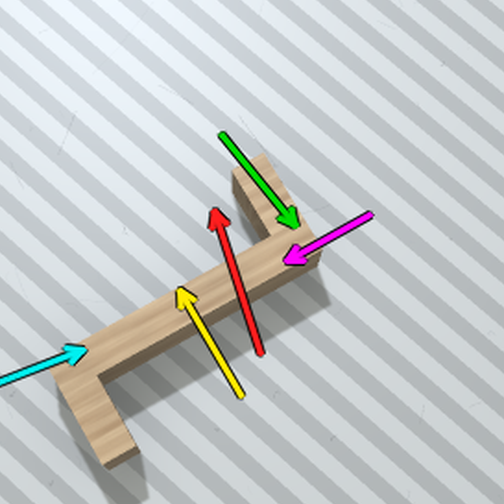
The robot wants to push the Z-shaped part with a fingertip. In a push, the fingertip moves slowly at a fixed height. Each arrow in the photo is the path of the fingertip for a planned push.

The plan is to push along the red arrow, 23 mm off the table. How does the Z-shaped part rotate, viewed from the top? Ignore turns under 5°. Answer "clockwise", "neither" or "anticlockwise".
anticlockwise
